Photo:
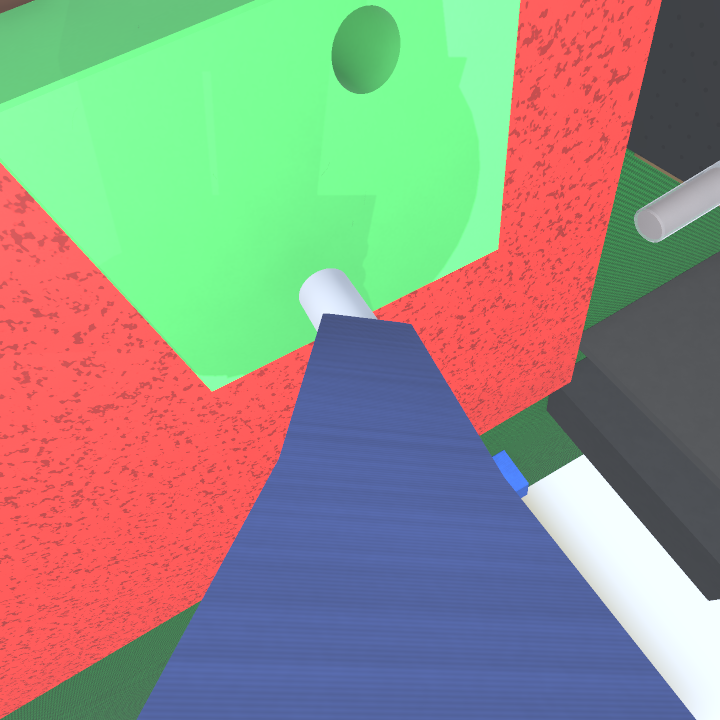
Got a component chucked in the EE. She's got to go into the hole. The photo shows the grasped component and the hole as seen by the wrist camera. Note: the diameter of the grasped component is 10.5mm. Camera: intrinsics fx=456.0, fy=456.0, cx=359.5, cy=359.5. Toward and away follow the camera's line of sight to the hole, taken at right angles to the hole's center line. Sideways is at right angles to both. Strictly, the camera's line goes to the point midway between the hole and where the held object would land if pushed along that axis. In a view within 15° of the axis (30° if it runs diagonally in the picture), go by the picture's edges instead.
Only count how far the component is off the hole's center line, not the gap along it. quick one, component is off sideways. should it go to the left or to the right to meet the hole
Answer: to the right
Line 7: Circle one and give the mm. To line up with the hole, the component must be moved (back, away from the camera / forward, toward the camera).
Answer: Forward, toward the camera, 23 mm
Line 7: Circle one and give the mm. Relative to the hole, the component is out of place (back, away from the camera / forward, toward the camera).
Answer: Back, away from the camera, 23 mm
